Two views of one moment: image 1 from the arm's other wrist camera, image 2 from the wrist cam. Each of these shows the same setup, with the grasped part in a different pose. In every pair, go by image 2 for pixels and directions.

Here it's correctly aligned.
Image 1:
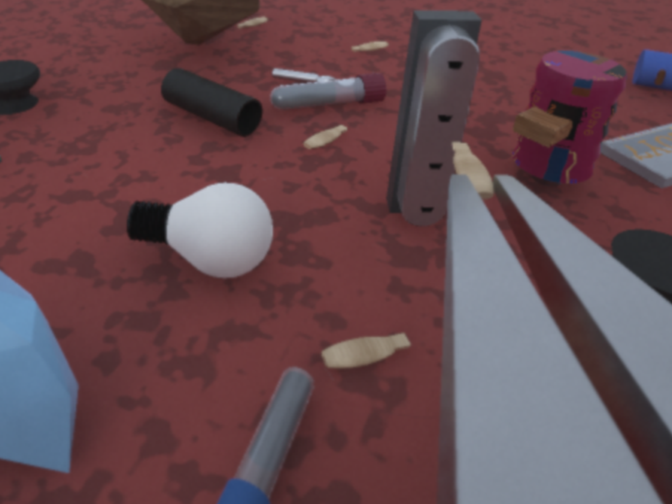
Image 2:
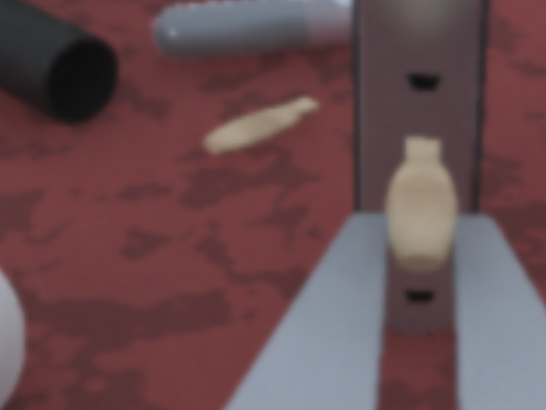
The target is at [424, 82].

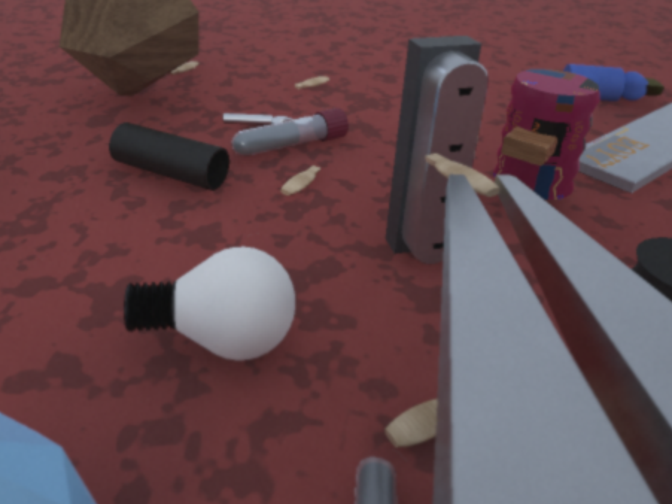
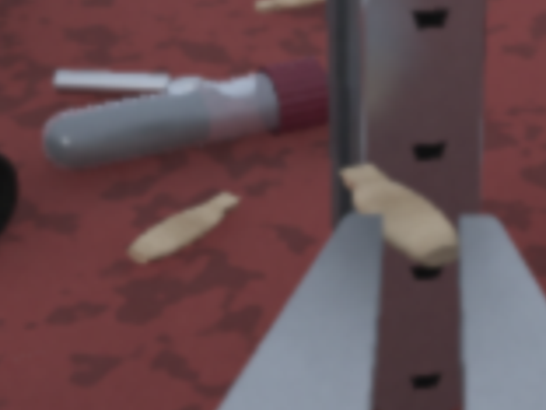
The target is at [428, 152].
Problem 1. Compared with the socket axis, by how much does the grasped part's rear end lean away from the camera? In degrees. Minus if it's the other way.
0
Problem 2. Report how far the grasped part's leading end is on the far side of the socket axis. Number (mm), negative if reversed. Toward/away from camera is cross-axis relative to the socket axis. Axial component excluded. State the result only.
-3.6
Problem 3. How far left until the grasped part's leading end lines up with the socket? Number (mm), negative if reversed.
-10.1
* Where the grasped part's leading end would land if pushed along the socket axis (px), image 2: [350, 158]
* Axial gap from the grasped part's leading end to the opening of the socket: 4.5 mm

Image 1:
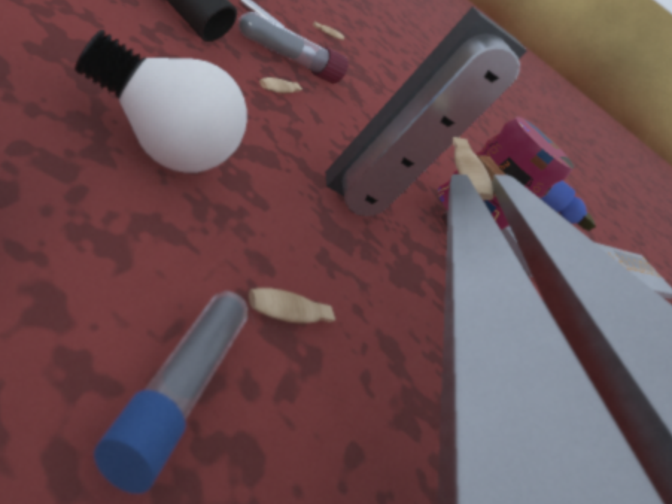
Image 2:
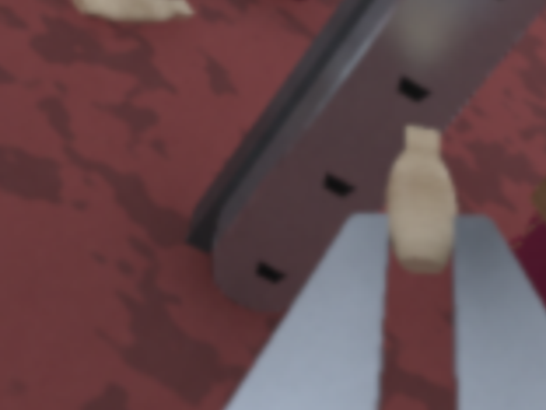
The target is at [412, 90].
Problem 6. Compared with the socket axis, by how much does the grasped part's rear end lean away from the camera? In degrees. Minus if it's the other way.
3
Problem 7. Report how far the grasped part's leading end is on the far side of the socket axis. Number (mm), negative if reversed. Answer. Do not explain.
0.8
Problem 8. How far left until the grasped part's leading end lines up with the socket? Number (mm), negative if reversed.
1.3
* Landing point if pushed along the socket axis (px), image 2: [421, 96]
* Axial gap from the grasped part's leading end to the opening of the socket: 9.9 mm

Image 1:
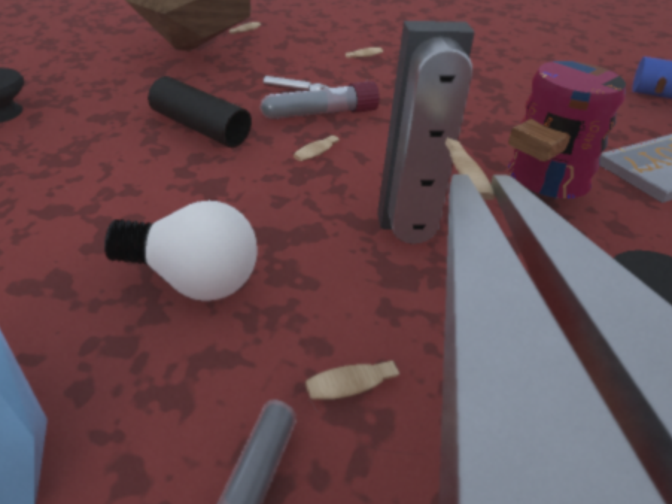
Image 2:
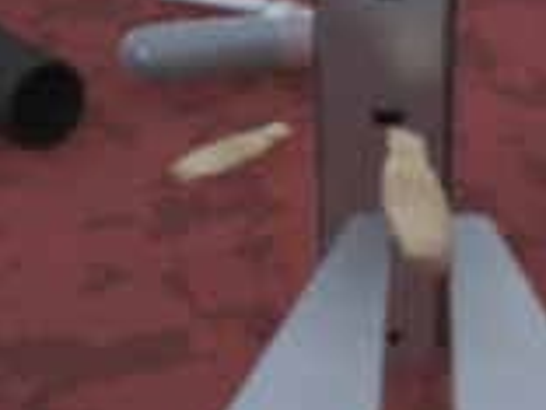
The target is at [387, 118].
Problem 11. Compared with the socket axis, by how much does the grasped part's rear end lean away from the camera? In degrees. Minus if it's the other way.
3
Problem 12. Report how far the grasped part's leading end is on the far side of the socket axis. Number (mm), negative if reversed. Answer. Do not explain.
-1.9
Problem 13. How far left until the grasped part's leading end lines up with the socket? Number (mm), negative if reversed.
2.2
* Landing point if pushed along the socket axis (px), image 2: [404, 107]
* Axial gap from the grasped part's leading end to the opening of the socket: 8.1 mm

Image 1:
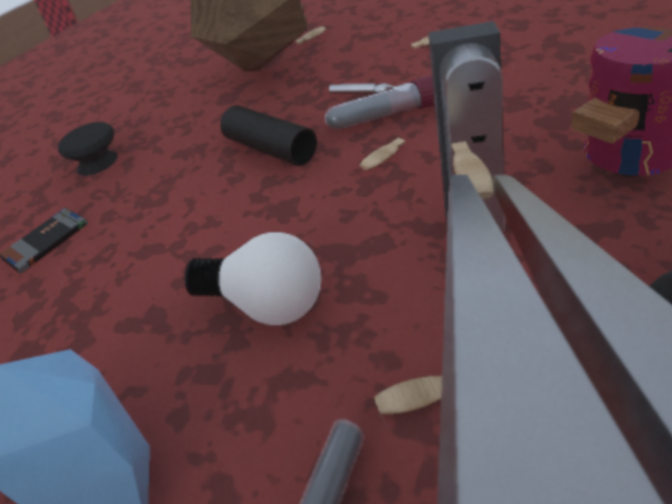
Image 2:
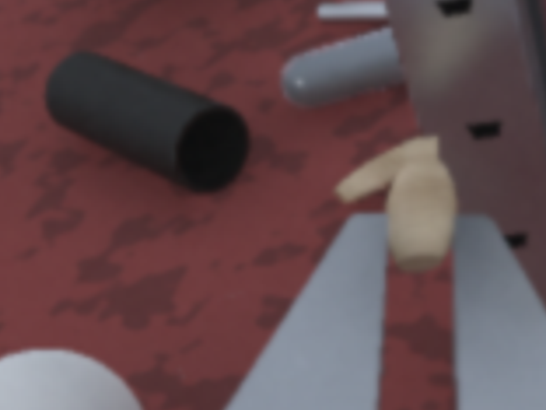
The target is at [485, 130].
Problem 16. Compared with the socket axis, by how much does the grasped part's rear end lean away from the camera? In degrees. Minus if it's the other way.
-3
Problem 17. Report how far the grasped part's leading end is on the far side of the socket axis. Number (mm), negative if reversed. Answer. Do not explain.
-1.0
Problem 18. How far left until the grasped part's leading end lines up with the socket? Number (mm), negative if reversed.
-8.0
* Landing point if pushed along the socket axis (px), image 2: [427, 115]
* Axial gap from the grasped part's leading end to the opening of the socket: 7.3 mm
